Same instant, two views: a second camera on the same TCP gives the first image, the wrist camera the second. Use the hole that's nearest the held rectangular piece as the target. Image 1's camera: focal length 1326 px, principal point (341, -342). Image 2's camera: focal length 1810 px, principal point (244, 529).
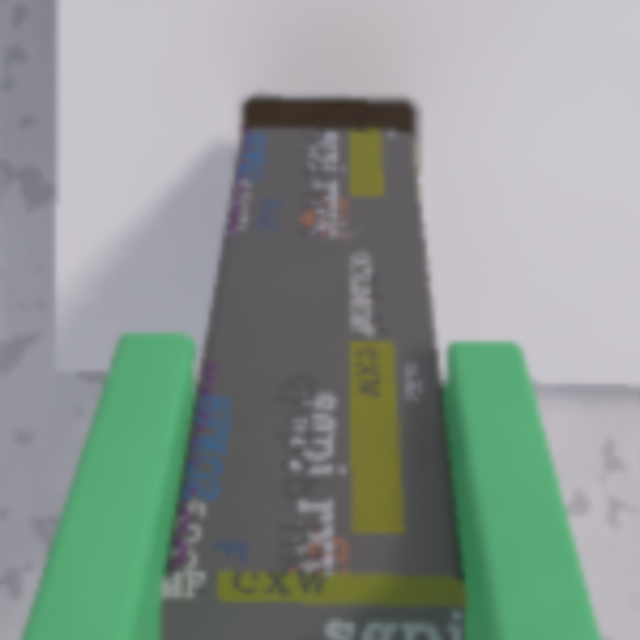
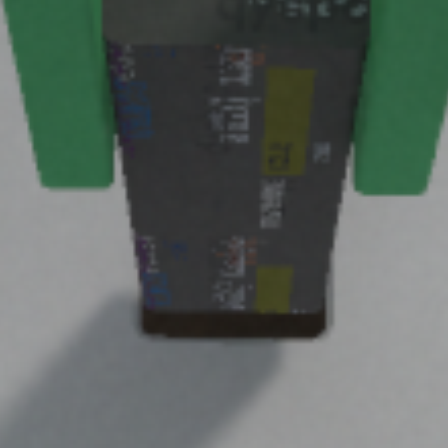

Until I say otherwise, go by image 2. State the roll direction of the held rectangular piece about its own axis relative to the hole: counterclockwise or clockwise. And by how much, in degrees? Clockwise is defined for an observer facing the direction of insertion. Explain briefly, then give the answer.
Across its tip, its midline runs from (142, 270) to (324, 274)
Matched to the hole, that would run from (142, 270) to (324, 274)
So it's rolled about 0°
=> 0°

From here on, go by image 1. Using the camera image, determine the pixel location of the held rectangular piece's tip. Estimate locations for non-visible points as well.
(326, 167)

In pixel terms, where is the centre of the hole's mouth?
(327, 142)

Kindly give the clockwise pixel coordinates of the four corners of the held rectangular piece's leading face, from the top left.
(240, 127), (414, 131), (412, 207), (239, 203)

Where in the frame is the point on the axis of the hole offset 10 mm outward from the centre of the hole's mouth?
(326, 178)

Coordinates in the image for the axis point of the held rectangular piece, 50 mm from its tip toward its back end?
(319, 426)

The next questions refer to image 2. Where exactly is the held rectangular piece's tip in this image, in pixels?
(233, 272)

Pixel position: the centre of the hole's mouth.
(233, 292)

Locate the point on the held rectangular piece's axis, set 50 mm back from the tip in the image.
(235, 104)

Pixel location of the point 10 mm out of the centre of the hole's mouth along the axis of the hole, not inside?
(233, 267)

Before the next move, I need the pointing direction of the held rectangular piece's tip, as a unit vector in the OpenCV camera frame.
[-0.01, 0.18, 0.98]

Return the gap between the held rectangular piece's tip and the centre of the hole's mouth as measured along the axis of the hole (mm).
7.5 mm

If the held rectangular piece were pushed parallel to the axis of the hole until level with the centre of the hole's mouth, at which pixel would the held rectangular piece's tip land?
(233, 291)

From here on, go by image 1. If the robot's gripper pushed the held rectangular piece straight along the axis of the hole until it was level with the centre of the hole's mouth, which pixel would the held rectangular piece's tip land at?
(327, 140)
